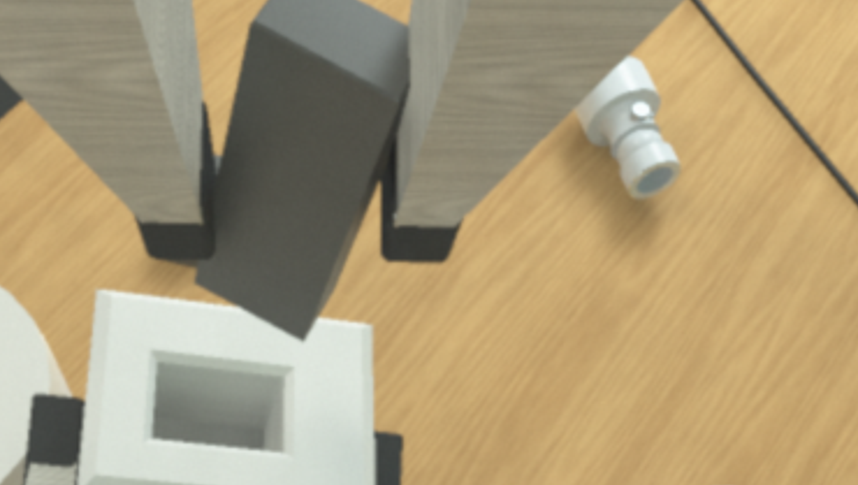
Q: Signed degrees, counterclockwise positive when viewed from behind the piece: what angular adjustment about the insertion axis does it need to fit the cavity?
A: +25
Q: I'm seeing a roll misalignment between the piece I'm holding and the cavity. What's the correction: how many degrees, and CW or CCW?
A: 25° CCW
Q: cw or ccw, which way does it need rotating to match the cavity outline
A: ccw
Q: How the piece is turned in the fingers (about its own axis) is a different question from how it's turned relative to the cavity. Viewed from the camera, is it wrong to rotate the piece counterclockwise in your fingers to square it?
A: No
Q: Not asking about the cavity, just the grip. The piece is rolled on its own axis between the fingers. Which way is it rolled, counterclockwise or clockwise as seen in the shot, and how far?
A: Clockwise, 25°
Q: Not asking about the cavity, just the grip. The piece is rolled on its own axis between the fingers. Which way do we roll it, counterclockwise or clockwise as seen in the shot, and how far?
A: Counterclockwise, 25°
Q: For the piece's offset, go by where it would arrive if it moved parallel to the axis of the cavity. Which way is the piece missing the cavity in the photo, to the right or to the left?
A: It's missing it to the right.
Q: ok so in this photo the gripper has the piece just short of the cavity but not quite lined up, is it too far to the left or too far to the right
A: too far to the right
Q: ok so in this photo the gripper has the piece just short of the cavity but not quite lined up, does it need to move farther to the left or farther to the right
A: farther to the left
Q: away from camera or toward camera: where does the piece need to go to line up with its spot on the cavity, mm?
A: toward camera, 5.8 mm
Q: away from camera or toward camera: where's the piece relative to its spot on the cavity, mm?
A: away from camera, 5.8 mm
